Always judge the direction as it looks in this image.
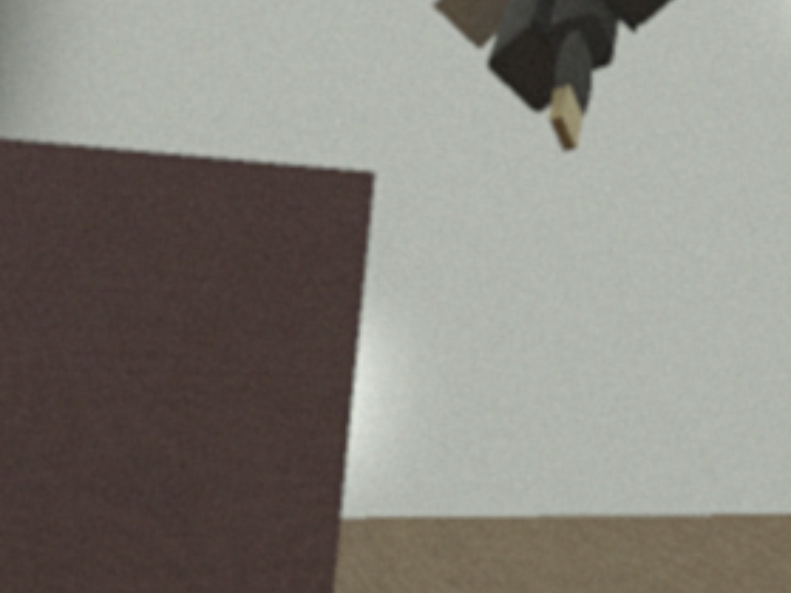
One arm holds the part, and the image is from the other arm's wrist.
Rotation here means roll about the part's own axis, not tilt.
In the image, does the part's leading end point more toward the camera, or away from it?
Toward
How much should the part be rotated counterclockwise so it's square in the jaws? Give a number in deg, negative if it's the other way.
+23
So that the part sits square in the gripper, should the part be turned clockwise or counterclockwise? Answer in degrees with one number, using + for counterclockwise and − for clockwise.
+23
